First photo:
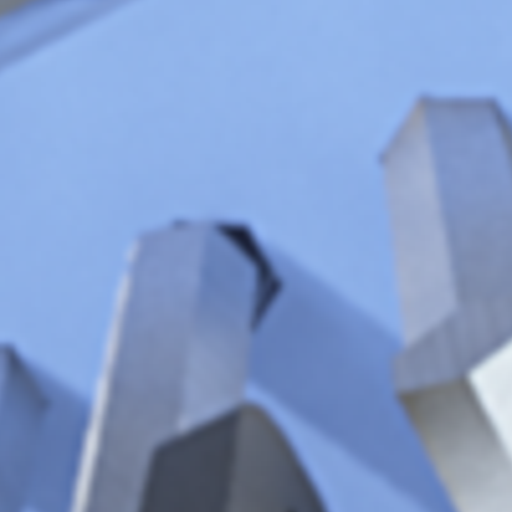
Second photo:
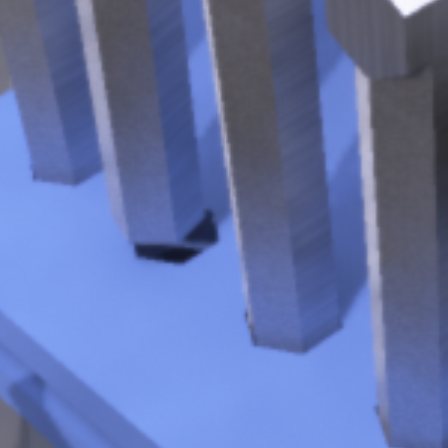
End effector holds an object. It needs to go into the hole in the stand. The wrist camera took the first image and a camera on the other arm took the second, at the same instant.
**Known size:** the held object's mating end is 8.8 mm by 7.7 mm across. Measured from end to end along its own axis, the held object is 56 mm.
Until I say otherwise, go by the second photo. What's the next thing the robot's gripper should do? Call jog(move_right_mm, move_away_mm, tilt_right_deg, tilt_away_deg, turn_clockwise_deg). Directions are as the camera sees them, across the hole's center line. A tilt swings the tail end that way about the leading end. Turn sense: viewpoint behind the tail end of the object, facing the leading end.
jog(1.3, 1.4, -2, 1, 15)
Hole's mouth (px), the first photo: [209, 283]
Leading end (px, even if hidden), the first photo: [187, 279]
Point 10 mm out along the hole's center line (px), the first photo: [206, 340]
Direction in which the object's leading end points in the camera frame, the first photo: [0.03, -0.48, 0.88]
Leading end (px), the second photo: [158, 220]
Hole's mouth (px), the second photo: [174, 233]
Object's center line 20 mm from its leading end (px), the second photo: [134, 43]
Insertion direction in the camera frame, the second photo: [0.08, 0.71, 0.70]
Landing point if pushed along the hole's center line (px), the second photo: [163, 245]
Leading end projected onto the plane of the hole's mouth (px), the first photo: [189, 262]
